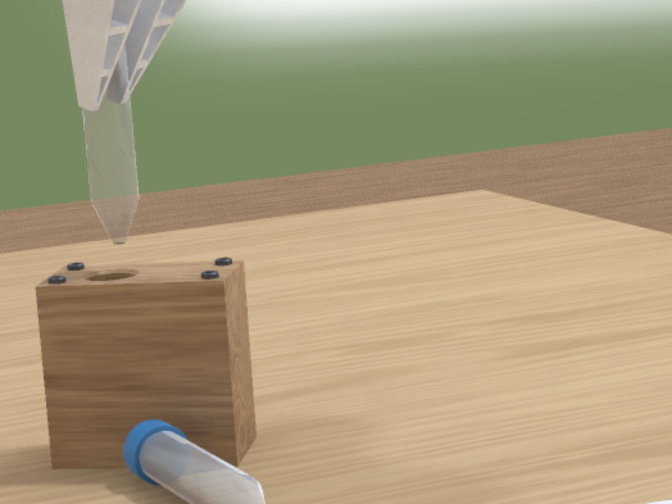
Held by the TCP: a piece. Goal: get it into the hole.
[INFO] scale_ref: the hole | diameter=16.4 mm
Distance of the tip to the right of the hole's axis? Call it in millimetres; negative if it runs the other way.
3.7
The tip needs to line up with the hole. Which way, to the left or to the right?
left
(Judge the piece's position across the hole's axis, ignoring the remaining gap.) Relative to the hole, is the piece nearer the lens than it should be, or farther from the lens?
Farther
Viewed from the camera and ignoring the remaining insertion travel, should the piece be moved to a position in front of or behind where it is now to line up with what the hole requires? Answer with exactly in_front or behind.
in_front
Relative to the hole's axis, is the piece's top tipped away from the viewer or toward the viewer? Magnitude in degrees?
1° away
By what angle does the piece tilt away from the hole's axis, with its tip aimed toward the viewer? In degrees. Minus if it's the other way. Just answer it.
1
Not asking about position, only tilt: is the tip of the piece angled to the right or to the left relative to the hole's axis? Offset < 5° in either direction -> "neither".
neither
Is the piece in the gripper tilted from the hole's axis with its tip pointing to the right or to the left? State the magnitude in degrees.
0°
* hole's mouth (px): (110, 274)
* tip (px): (119, 243)
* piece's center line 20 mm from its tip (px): (113, 181)
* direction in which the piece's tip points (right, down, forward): [0.08, 0.99, 0.15]
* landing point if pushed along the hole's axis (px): (121, 270)
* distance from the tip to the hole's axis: 6.5 mm
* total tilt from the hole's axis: 1°
